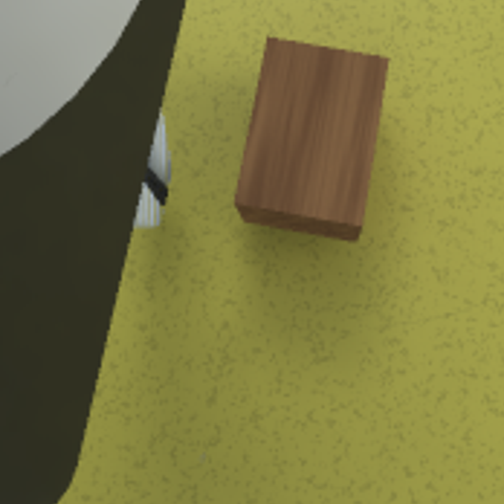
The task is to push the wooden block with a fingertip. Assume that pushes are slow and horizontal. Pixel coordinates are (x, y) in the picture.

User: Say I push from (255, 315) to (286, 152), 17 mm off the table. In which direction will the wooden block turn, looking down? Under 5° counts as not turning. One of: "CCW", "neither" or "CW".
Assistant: CW
